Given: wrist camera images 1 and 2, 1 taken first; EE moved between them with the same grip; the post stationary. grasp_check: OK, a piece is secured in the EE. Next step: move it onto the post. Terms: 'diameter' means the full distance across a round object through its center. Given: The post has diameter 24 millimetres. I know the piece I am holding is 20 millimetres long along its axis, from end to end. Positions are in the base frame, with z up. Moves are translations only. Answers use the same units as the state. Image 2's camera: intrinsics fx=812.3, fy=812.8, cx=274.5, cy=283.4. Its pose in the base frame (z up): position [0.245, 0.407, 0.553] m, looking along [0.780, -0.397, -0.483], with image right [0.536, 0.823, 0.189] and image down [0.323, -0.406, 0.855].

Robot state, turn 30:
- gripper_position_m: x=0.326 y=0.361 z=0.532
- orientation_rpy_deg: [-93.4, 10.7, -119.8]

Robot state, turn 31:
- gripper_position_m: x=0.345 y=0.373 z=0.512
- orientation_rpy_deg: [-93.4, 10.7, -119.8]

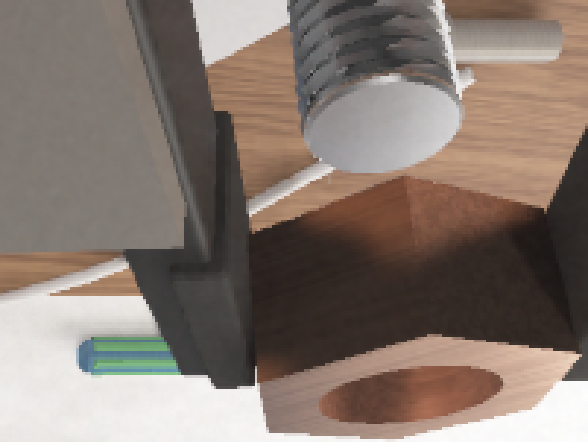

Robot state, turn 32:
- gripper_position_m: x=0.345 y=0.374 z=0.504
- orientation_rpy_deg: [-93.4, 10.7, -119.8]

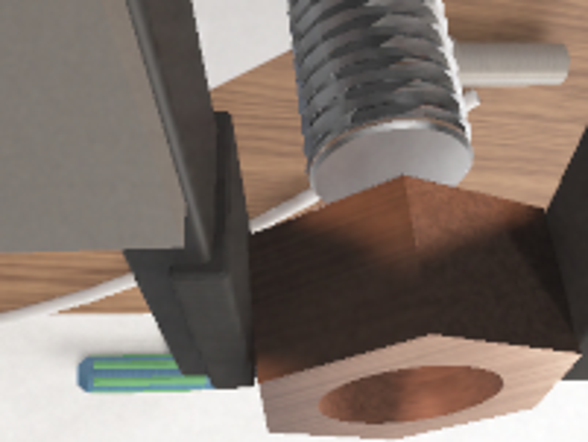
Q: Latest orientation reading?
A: [-93.4, 10.7, -119.8]
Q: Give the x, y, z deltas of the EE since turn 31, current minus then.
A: x=0.000 y=0.001 z=-0.008
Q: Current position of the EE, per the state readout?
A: x=0.345 y=0.374 z=0.504
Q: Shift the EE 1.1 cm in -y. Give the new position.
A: x=0.345 y=0.363 z=0.504
